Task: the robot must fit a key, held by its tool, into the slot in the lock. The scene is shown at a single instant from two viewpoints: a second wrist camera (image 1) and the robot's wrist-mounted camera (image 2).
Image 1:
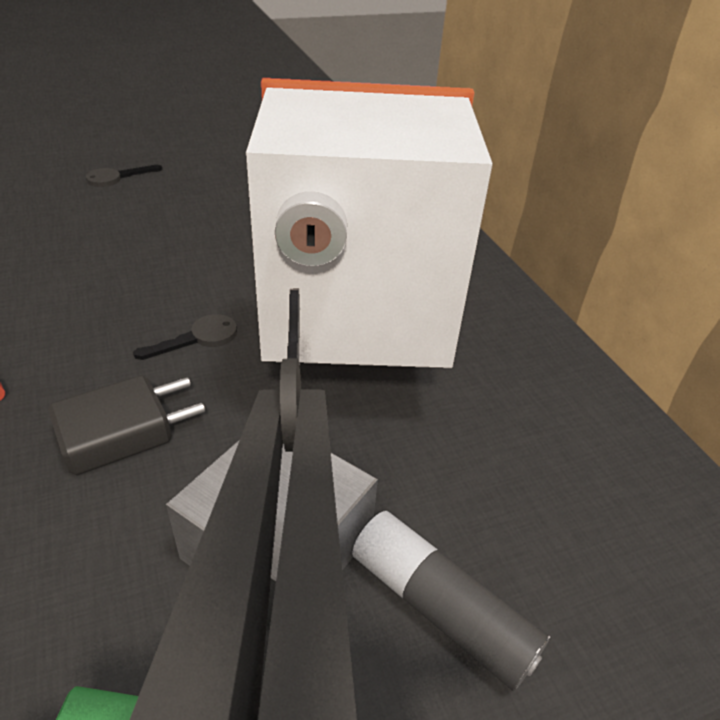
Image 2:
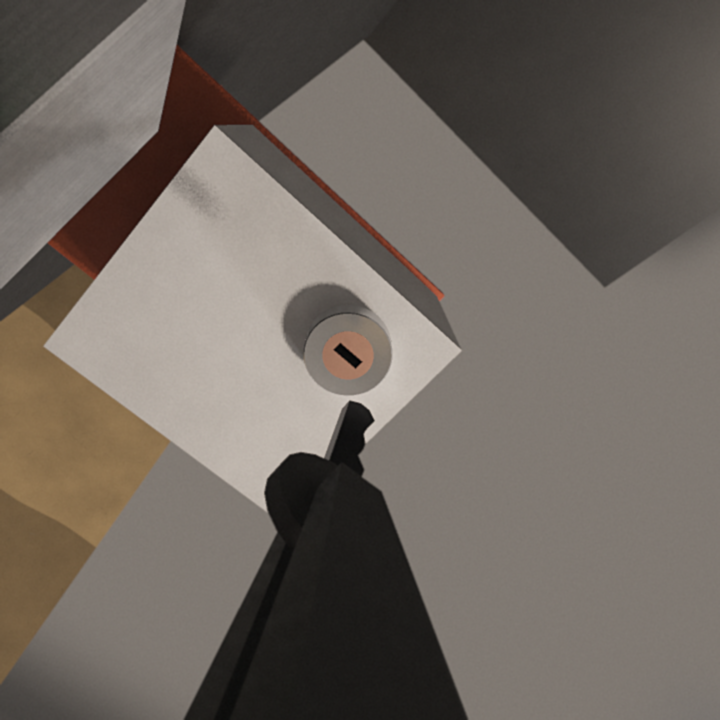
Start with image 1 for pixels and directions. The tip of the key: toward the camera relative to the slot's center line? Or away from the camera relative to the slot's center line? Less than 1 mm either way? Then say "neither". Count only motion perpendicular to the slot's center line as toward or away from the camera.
toward

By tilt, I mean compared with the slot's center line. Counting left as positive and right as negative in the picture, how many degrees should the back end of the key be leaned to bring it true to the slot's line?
4°

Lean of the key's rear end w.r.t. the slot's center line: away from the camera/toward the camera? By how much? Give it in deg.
away, 6°

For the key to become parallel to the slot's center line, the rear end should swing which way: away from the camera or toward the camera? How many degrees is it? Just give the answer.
toward, 6°
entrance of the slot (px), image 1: (310, 235)
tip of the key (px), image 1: (294, 291)
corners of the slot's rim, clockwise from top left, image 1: (306, 224), (315, 224), (315, 246), (306, 246)
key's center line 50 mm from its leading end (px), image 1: (291, 427)
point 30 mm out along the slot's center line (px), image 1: (305, 285)
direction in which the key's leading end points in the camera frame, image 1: [-0.05, -0.75, 0.66]
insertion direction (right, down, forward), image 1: [0.00, -0.67, 0.74]
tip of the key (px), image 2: (361, 410)
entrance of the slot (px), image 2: (347, 355)
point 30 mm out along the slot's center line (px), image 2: (346, 400)
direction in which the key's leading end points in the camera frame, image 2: [0.12, -0.33, 0.94]
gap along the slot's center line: 36.4 mm
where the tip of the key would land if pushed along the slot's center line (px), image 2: (360, 354)
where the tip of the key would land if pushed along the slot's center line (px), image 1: (302, 229)

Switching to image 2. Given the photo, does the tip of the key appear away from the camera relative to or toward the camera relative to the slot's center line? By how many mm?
toward, 0.4 mm

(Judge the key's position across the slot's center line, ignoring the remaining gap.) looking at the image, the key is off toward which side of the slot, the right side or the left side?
the right side

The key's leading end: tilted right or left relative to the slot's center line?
right

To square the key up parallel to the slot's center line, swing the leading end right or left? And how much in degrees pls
left, 7°
